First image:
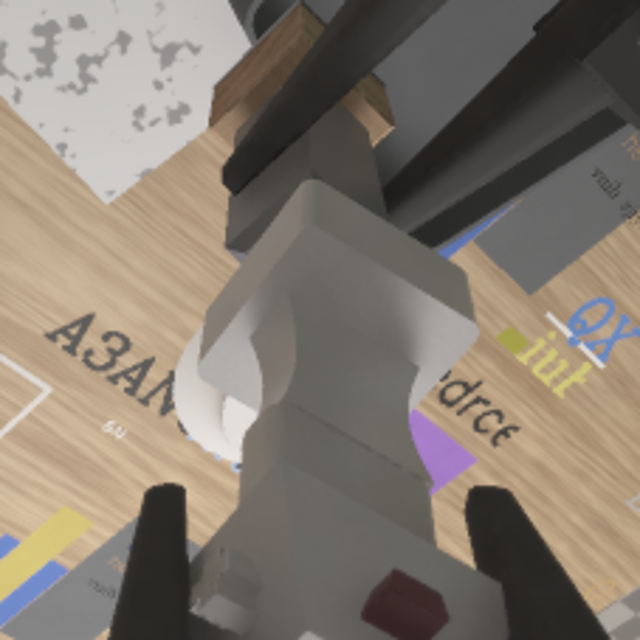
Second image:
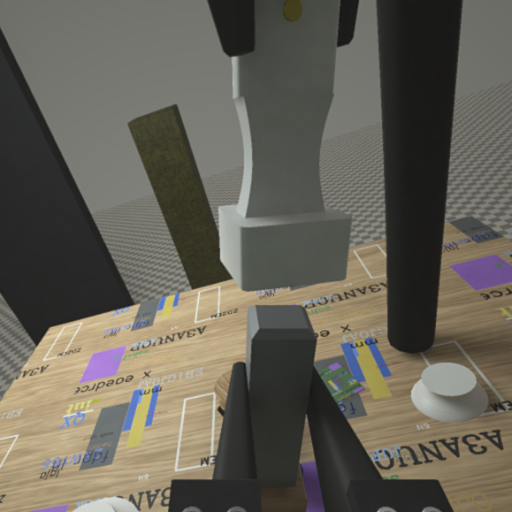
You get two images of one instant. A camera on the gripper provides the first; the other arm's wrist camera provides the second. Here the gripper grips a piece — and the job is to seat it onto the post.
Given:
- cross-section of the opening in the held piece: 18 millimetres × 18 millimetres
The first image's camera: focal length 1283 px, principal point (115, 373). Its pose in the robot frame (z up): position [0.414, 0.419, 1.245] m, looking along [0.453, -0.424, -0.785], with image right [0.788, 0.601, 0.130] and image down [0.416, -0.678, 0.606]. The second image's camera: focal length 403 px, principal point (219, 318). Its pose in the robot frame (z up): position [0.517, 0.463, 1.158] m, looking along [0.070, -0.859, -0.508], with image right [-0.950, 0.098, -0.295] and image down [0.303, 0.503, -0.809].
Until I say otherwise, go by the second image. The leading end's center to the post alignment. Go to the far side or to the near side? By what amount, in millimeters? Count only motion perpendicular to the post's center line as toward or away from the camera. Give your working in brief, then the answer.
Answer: The second image: leading end at (278, 269), post at (280, 316)
The first image: leading end at (333, 296), post at (309, 253)
Let g be the gap along the axis, d the offset away from the second image's camera, and s the offset to the right in the second image
s ≈ -1.6 mm
In the second image it looks 11.6 mm out along the axis: 0.87 g + 0.5 d = 11.6
In the first image it looks 2.7 mm across the axis (right is positive): -0.86 d - 0.51 s = 2.7
Solving: g = 14.6 mm, d = -2.2 mm
Answer: Far side, 2.2 mm

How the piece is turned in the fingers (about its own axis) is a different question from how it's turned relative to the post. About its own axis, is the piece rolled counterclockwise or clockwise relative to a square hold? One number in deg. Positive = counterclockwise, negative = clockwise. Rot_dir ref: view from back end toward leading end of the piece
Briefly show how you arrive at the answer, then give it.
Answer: Across its leading end, its midline runs from (229, 274) to (325, 263)
Square in the fingers, that would run from (243, 282) to (308, 257)
So it's rolled about 31° clockwise
Answer: -31

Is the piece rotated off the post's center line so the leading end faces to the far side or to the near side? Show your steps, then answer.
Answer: If it were straight, the piece would be seen about 67° from end-on
It's seen about 71° from end-on
Its back end leans 71 - 67 = 4° to the far side, so its leading end points to the near side
Answer: Near side

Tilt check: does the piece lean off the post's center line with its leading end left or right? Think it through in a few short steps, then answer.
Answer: Leading end at (278, 269)
50 mm back along its center line: (284, 22)
If it were straight, that would be at (298, 18)
The difference has a component of 13.6 px left
At about 5.36 px/mm, that's 13.6 / 5.36 = 2.5 mm
Its back end leans asin(2.5 / 50) = 3° that way, so its leading end points right
Answer: Right

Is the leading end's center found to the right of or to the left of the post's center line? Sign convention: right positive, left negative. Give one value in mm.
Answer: -1.6

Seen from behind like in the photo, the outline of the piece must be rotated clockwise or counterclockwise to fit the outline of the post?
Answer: clockwise

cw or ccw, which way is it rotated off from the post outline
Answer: ccw

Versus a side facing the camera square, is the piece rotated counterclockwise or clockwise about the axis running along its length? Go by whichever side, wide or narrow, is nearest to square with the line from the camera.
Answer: Counterclockwise
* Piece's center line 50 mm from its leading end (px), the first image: (338, 544)
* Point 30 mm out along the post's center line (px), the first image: (315, 348)
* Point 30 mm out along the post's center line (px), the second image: (290, 204)
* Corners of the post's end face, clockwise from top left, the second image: (255, 305), (300, 305), (308, 328), (259, 328)
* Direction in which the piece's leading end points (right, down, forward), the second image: [0.04, 0.90, 0.44]
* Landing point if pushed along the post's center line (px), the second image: (274, 319)
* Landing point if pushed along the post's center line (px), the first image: (328, 254)

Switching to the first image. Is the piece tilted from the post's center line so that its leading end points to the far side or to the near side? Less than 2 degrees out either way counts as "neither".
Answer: Near side

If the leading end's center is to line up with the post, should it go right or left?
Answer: Left

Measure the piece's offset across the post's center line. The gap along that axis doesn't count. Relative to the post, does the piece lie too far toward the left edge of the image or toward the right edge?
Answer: It lies too far toward the right edge.
